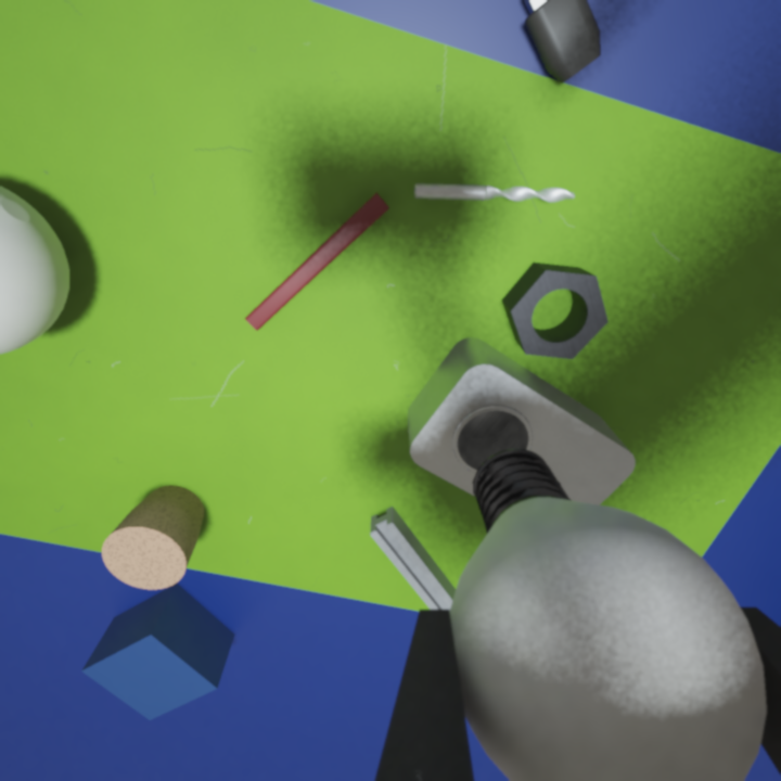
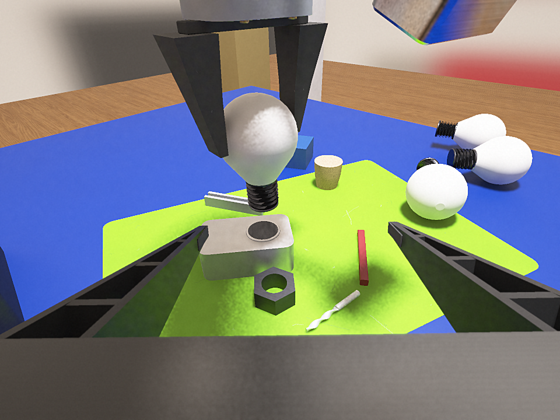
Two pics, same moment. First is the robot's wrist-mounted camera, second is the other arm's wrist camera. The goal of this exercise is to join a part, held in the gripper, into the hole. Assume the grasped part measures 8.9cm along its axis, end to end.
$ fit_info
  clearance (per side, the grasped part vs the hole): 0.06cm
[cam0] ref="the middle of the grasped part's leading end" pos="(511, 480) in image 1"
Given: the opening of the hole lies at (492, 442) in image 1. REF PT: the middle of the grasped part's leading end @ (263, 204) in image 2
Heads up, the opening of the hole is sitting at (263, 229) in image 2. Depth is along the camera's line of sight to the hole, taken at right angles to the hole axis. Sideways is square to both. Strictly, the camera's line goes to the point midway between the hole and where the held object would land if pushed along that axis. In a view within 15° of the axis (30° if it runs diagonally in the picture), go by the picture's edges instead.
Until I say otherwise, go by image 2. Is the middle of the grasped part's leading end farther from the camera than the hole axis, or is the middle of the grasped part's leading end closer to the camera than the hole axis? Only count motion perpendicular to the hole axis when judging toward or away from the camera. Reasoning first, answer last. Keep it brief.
Image 2: leading end at (263, 204), hole at (263, 229)
Image 1: leading end at (511, 480), hole at (492, 442)
Let g be the gap along the axis, d the offset away from image 2's camera, and s the offset to the right in image 2
s ≈ 2.0 mm
In image 2 it looks 21.6 mm out along the axis: 0.79 g + 0.61 d = 21.6
In image 1 it looks 1.1 mm across the axis (right is positive): -0.85 d - 0.53 s = 1.1
Solving: g = 29.3 mm, d = -2.5 mm
Answer: Closer
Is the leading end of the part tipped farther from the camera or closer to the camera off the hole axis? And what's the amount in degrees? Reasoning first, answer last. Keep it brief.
Leading end at (263, 204)
50 mm back along its center line: (258, 149)
If it were straight, that would be at (260, 148)
The difference has a component of 0.7 px closer to the camera
At about 0.54 px/mm, that's 0.7 / 0.54 = 1.3 mm
Its rear end leans asin(1.3 / 50) = 1° that way, so its leading end points farther from the camera
Answer: 1° farther
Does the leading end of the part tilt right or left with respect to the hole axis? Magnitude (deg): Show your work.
Leading end at (263, 204)
50 mm back along its center line: (258, 149)
If it were straight, that would be at (260, 148)
The difference has a component of 2.0 px left
At about 1.34 px/mm, that's 2.0 / 1.34 = 1.5 mm
Its rear end leans asin(1.5 / 50) = 2° that way, so its leading end points right
Answer: 2° right
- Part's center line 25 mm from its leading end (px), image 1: (535, 533)
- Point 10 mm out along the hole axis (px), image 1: (498, 456)
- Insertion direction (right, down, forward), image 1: [-0.01, -0.42, 0.91]
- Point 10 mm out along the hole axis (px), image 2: (262, 220)
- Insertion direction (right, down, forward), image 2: [0.02, 0.82, 0.57]
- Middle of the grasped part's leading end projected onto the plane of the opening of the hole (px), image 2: (265, 231)
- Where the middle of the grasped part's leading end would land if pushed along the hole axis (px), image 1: (493, 435)
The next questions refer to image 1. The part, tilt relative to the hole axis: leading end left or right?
Left
